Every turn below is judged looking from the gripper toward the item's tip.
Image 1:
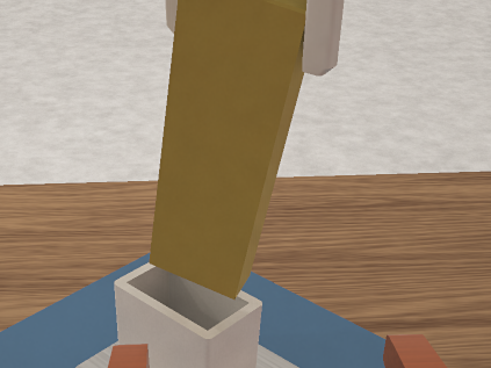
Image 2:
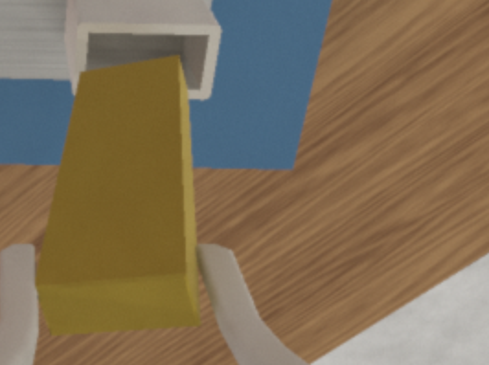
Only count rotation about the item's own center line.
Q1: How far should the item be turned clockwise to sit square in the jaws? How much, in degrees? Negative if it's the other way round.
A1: 17.2
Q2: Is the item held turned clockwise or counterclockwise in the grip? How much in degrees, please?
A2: 17.2° counterclockwise
